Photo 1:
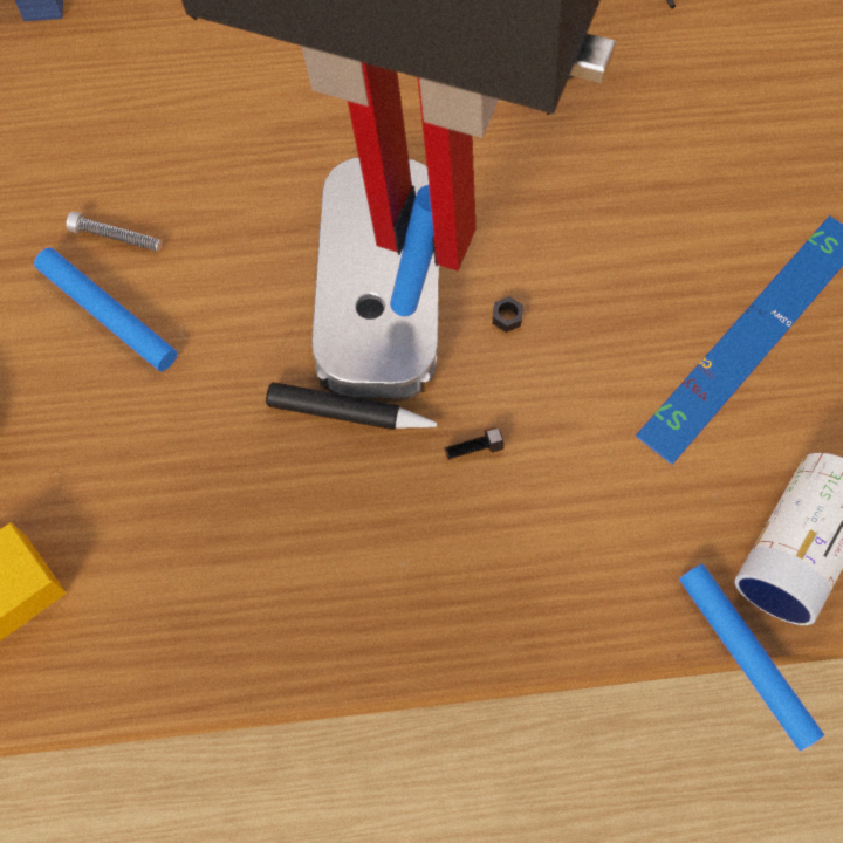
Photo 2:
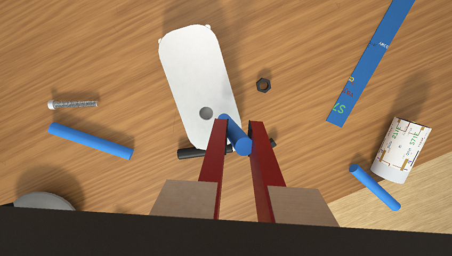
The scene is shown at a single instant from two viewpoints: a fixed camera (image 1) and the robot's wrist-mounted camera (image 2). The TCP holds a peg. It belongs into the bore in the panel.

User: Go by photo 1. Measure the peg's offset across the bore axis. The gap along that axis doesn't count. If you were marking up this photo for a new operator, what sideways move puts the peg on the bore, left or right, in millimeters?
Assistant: Left, 14.1 mm
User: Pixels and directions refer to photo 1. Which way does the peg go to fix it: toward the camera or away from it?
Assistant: Away from the camera, 7.7 mm.
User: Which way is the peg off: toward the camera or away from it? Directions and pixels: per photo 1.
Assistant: Toward the camera, 7.7 mm.
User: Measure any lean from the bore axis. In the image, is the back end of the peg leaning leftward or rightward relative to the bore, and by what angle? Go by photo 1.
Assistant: Rightward, 7°
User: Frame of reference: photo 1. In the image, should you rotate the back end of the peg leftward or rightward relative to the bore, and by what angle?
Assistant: Leftward, 7°
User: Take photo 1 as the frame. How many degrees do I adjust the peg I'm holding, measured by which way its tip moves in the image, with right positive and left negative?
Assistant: 7°
